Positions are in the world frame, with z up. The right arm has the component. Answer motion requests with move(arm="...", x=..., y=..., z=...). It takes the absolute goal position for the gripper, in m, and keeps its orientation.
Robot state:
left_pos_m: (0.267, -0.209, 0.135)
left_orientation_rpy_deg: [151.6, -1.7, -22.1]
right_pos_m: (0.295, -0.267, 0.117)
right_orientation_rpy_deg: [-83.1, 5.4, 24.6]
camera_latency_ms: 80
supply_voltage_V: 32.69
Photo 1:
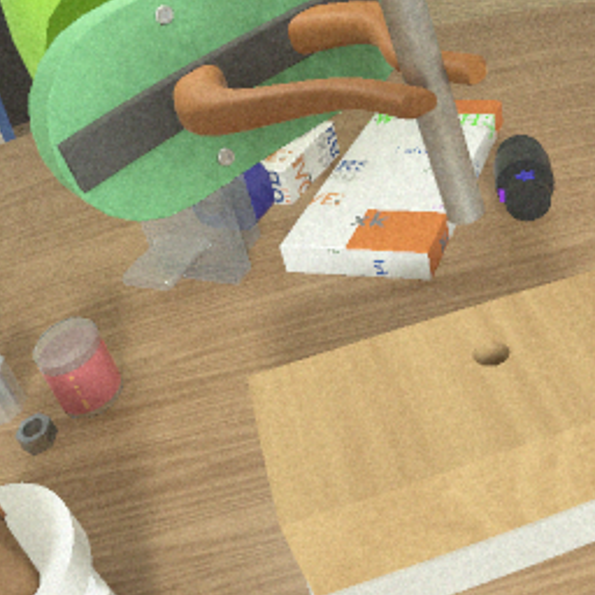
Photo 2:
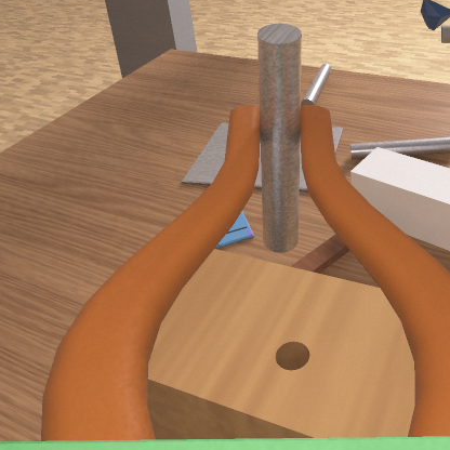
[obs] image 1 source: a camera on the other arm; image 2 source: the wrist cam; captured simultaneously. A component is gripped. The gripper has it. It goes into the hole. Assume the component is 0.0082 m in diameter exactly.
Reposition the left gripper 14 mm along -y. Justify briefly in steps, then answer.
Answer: Now at (0.267, -0.209, 0.135)
Move by (0.000, -0.014, 0.000)
x: 0.267 + 0.000 = 0.267
y: -0.209 - 0.014 = -0.223
z: 0.135 + 0.000 = 0.135
=> move(arm="left", x=0.267, y=-0.223, z=0.135)
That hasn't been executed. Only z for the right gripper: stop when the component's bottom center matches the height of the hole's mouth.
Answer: move(arm="right", x=0.295, y=-0.267, z=0.077)
